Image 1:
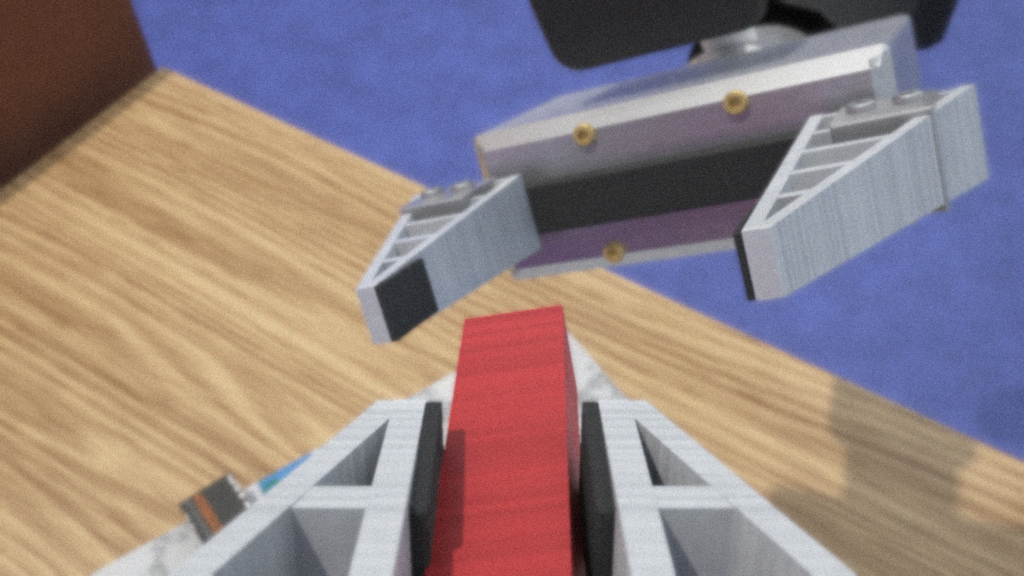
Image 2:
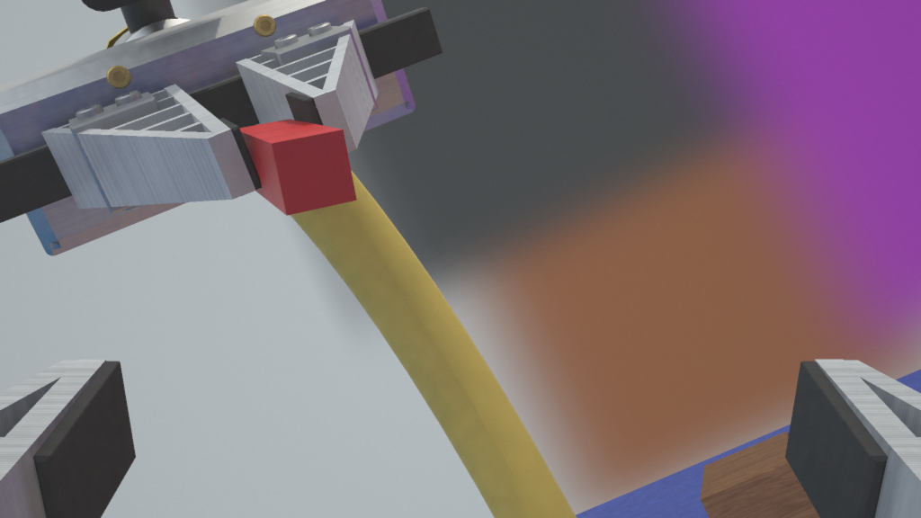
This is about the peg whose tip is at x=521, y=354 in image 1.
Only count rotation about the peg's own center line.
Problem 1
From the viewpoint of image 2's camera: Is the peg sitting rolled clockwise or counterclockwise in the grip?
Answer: clockwise
